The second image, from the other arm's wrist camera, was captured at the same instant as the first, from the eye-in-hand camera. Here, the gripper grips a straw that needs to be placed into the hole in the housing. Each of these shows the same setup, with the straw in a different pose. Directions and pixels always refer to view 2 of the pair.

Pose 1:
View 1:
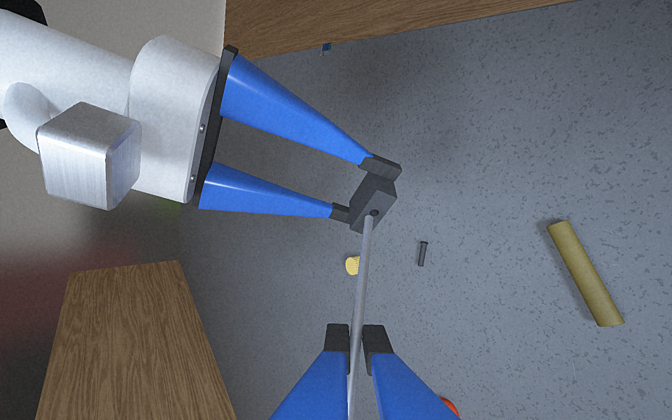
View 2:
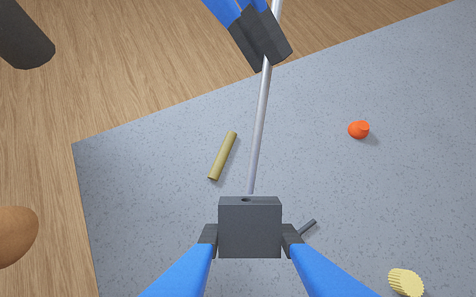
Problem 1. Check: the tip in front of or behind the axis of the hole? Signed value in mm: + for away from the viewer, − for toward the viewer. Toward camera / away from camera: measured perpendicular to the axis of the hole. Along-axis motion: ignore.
-3.5
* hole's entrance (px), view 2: (246, 199)

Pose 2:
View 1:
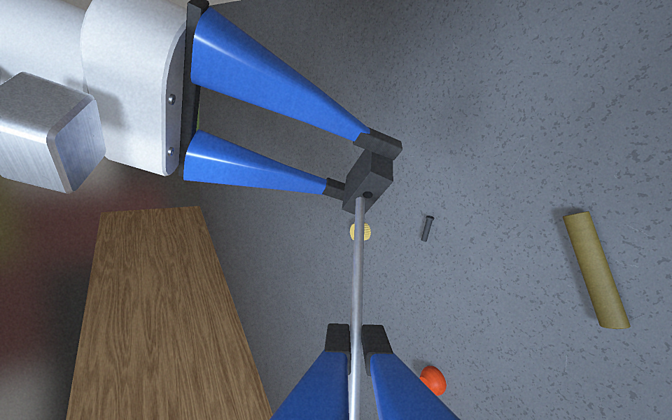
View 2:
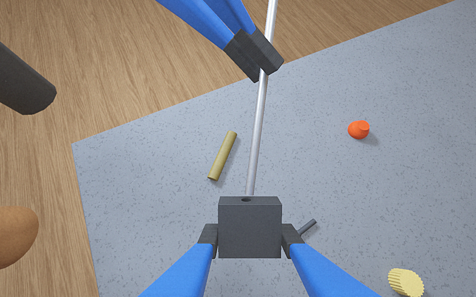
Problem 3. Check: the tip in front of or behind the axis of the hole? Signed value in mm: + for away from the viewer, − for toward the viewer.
-3.9
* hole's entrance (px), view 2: (246, 199)

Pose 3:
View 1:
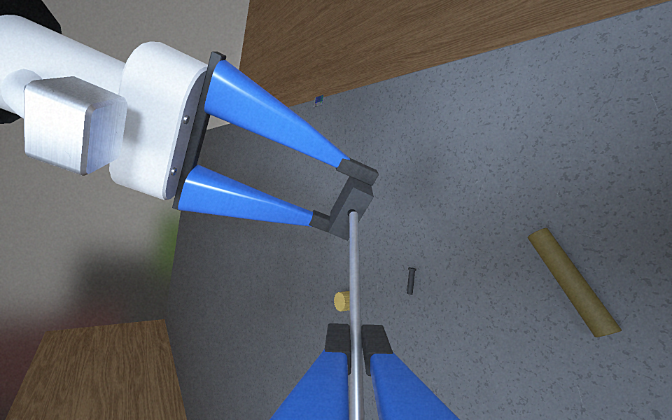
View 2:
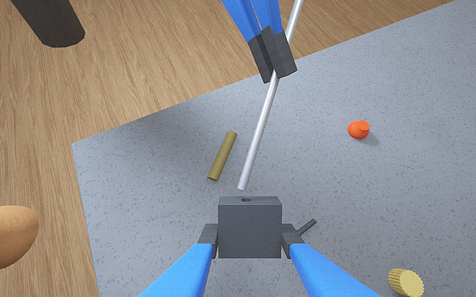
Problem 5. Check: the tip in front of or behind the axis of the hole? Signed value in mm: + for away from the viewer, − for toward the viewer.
-0.4
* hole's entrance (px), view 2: (246, 199)

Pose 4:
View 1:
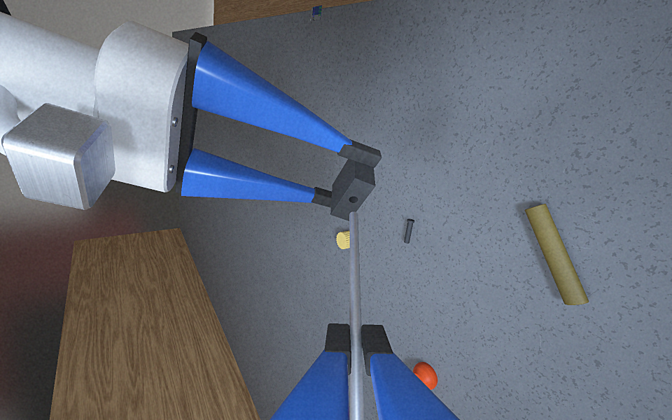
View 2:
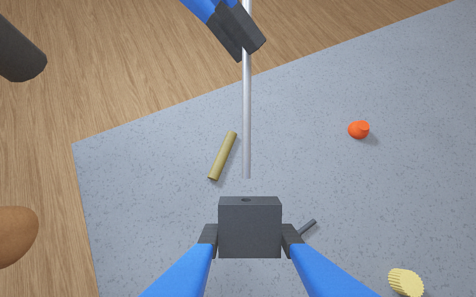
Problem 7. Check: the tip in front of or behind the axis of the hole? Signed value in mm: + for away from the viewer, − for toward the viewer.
0.0
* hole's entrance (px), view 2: (246, 199)
